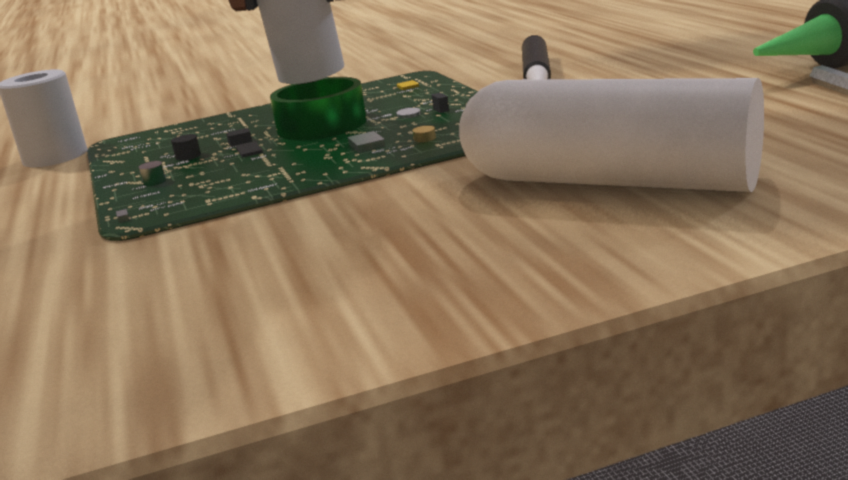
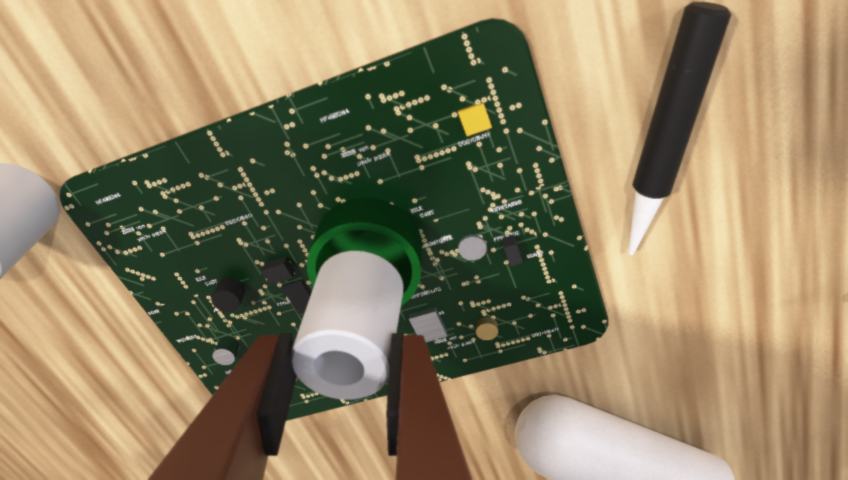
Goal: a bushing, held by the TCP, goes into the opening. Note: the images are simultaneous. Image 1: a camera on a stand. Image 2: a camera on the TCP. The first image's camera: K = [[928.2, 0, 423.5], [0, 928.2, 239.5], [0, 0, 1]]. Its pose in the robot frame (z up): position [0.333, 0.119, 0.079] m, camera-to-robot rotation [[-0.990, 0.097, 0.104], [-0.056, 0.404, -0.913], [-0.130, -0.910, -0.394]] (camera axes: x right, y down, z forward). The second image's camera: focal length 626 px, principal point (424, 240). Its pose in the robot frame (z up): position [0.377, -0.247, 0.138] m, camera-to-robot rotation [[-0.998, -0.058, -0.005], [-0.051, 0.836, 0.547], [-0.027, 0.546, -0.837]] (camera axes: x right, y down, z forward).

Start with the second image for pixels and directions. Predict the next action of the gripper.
Tilt the bushing's tail end 3 deg right and 4 deg to the near side, pivoting on its leading end. Then push it straight in.
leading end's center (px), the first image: (311, 72)
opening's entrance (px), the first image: (315, 88)
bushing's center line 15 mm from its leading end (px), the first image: (299, 23)
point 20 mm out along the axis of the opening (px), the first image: (303, 23)
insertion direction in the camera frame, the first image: [0.13, 0.91, 0.39]
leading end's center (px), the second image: (360, 285)
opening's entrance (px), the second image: (363, 271)
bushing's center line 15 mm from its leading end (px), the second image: (349, 329)
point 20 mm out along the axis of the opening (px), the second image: (354, 324)
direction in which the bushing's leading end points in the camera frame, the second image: [0.08, -0.59, 0.80]
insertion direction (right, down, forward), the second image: [0.03, -0.55, 0.84]
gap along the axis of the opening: 5.3 mm
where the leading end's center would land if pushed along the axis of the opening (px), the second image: (362, 272)
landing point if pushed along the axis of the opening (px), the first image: (314, 89)
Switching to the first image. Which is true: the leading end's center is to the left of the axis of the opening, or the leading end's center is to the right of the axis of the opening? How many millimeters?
left, 0.3 mm
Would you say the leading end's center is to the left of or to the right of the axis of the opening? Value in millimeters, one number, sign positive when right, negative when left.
-0.3
